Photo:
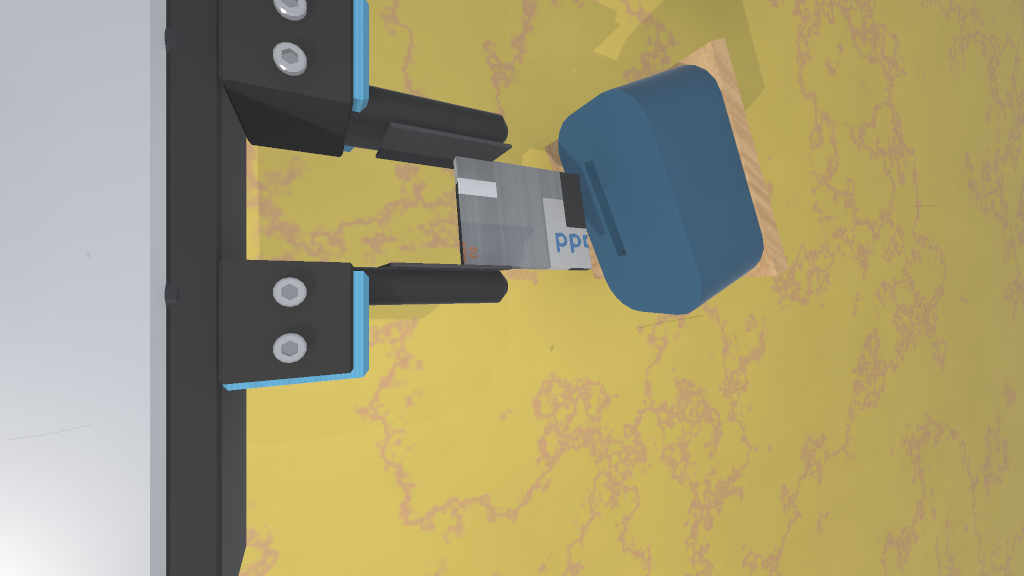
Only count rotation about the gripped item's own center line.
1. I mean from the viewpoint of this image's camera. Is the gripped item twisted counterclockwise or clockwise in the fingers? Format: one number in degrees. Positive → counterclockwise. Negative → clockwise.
12
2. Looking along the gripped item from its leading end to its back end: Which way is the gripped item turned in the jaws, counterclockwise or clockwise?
clockwise
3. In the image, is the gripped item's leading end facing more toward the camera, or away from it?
away
